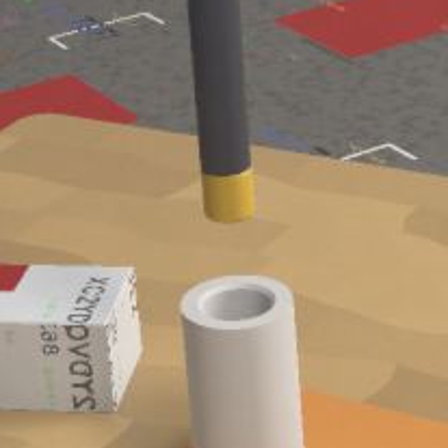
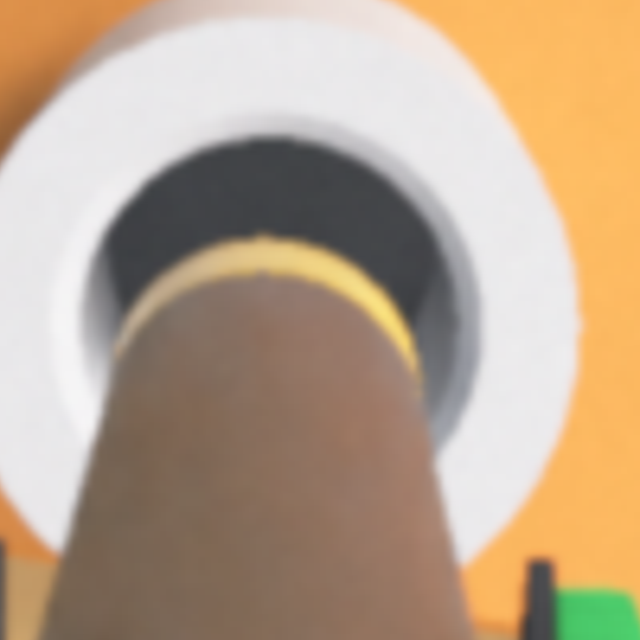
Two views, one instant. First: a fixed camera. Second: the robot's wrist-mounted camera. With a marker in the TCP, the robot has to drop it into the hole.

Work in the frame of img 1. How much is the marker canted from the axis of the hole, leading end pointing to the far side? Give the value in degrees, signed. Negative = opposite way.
0
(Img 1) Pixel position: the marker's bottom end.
(229, 213)
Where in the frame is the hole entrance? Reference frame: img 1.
(236, 301)
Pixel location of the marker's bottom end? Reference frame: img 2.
(263, 392)
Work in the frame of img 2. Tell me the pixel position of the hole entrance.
(268, 327)
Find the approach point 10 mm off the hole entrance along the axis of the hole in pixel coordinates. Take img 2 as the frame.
(267, 350)
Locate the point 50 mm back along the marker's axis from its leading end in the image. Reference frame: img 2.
(259, 561)
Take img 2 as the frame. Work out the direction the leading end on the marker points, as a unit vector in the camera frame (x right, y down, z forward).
[-0.03, -0.09, 1.00]
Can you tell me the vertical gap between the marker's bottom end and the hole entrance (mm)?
27 mm
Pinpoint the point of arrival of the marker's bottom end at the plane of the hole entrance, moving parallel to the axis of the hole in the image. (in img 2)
(266, 327)
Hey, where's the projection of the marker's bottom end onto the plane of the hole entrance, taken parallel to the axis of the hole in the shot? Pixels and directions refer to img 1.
(236, 301)
